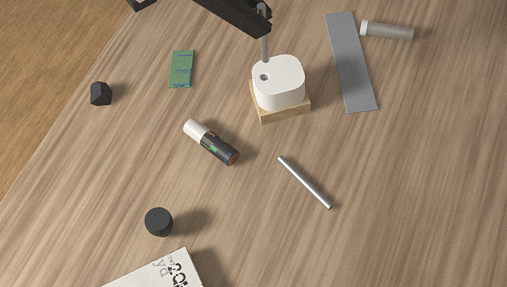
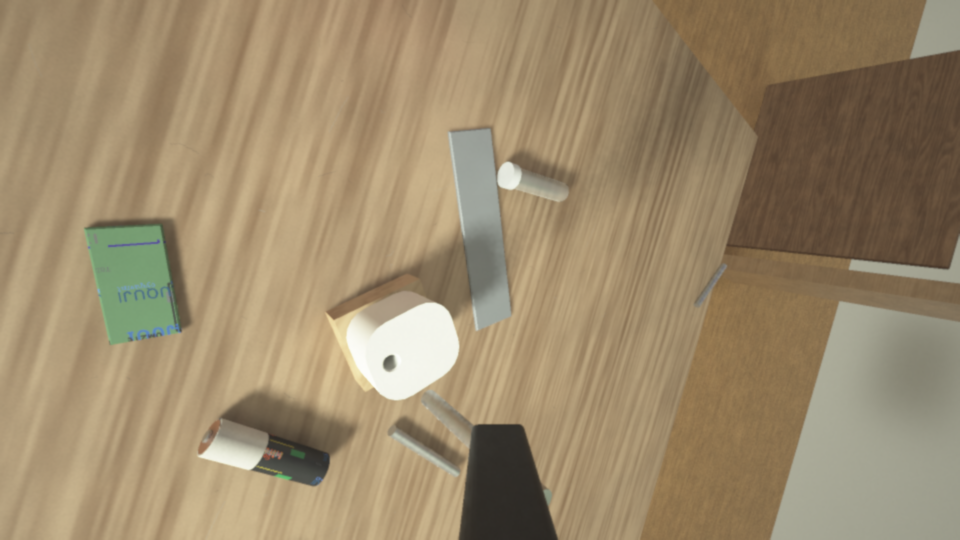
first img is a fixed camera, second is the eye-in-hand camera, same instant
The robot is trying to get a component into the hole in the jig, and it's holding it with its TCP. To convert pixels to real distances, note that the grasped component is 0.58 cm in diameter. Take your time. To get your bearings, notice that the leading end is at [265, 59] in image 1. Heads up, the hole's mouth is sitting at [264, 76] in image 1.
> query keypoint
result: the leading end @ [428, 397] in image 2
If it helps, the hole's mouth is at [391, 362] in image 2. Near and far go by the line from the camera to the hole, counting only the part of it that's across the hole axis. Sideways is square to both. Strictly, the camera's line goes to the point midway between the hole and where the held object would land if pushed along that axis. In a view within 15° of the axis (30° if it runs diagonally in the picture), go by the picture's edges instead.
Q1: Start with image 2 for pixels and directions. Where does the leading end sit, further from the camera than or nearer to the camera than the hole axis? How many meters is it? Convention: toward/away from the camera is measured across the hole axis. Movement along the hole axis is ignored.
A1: further, 0.0046 m
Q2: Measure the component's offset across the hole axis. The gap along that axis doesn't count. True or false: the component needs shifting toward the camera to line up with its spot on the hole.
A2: True
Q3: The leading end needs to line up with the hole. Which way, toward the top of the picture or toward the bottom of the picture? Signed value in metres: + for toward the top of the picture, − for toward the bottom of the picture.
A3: 0.0004
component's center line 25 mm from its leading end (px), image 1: [263, 37]
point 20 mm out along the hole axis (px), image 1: [262, 61]
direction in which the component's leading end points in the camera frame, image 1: [0.07, 0.50, 0.87]
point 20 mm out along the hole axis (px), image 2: [413, 382]
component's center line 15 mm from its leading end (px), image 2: [450, 417]
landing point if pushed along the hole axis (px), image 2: [397, 370]
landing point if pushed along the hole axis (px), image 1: [267, 80]
